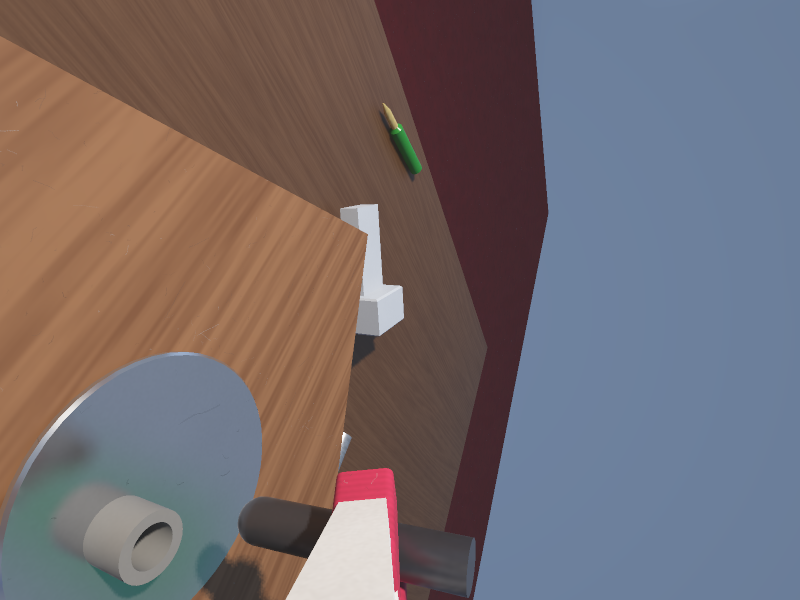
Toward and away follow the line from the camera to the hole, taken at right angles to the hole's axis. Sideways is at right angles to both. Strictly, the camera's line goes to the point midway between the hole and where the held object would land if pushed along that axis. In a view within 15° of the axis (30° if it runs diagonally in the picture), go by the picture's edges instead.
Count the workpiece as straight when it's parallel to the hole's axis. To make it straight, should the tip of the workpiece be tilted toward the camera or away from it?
The tip should be tilted 3° away from the camera.

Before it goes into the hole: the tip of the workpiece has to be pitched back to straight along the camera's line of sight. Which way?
Away from the lens

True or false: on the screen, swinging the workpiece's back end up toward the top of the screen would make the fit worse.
True

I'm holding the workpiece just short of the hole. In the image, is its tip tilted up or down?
Down

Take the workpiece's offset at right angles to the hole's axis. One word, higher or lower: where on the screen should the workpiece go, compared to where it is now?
lower

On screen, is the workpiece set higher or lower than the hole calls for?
higher

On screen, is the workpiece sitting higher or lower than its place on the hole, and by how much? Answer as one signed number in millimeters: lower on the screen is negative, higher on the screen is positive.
+9.6 mm

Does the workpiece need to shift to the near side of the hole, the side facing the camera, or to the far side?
near

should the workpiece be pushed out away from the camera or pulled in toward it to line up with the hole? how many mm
pulled in toward the camera, 1.6 mm
